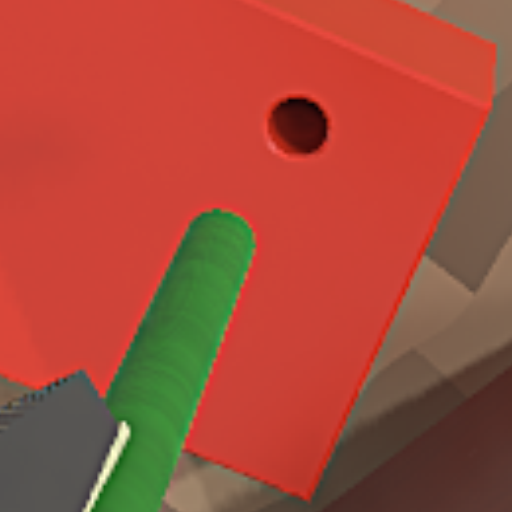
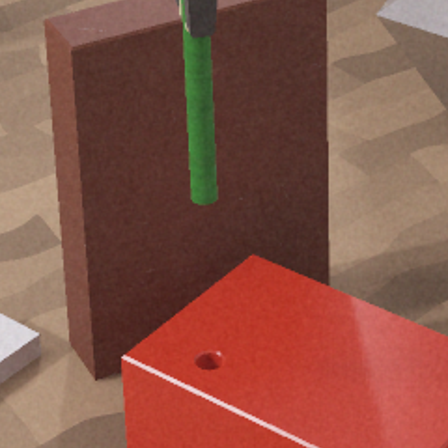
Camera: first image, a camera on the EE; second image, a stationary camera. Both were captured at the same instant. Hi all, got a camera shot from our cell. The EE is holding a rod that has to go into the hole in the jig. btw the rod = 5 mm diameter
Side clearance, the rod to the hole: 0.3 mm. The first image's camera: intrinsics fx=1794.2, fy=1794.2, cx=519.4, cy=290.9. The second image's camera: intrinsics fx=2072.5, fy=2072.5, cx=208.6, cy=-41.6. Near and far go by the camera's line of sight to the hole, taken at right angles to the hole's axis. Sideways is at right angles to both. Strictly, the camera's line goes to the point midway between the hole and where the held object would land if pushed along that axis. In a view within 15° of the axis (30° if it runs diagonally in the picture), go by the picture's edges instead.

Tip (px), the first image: [219, 243]
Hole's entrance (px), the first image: [297, 128]
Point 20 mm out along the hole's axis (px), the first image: [268, 186]
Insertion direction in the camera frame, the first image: [0.00, -0.32, 0.95]
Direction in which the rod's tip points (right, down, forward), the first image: [-0.01, -0.36, 0.93]
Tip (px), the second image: [204, 197]
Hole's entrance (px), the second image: [209, 360]
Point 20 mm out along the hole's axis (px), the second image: [206, 278]
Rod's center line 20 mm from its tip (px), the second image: [200, 106]
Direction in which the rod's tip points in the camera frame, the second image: [0.04, 0.91, 0.42]
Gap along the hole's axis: 40.0 mm
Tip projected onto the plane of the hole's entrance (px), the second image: [211, 365]
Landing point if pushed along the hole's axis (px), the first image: [288, 112]

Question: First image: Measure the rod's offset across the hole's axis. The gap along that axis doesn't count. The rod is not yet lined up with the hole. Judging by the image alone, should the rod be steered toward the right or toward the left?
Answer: Toward the right

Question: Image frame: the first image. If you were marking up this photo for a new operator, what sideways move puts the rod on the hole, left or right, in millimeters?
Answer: Right, 1.3 mm

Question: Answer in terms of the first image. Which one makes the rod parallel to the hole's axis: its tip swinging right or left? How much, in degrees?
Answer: 1.7° right

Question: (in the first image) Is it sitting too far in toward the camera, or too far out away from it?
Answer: Too far in toward the camera

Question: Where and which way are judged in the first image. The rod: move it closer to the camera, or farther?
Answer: Farther

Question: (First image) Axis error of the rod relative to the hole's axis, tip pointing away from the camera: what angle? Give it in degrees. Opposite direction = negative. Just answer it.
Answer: -1.3
